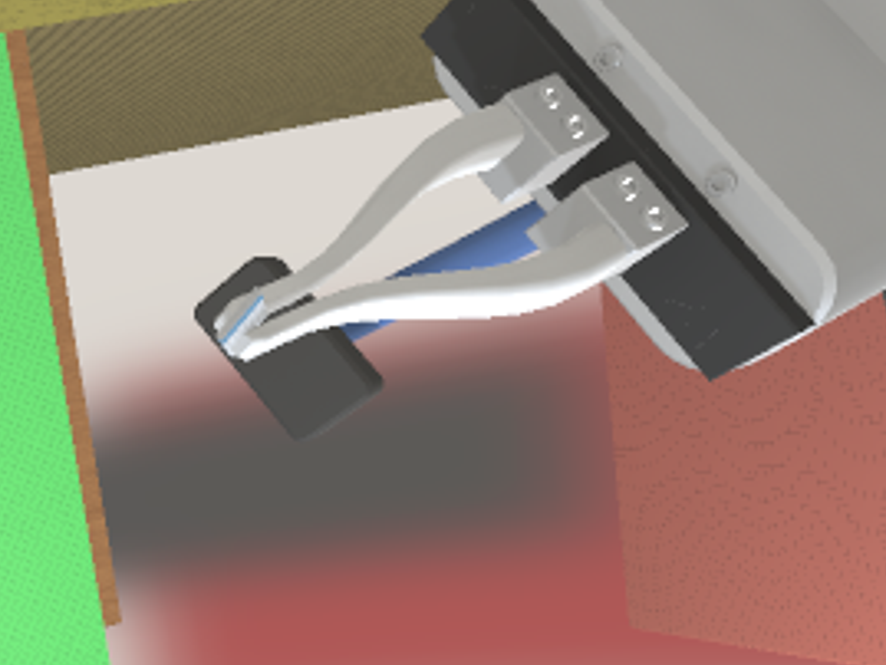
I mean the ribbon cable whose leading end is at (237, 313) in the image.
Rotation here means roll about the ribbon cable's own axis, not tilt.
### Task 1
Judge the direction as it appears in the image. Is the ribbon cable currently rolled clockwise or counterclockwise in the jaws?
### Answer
Counterclockwise

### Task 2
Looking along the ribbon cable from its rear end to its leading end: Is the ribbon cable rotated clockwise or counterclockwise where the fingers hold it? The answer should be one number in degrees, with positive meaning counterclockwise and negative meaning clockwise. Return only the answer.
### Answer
-16.6

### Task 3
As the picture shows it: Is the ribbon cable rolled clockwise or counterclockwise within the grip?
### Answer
Counterclockwise
